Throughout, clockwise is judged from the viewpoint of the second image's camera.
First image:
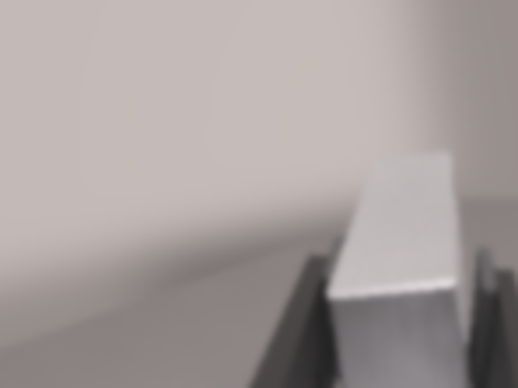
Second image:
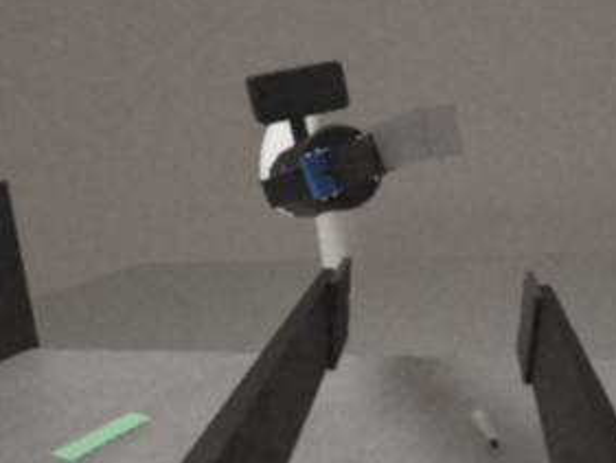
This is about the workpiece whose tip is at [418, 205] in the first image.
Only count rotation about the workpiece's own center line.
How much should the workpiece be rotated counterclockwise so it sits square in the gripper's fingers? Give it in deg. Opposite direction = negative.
11
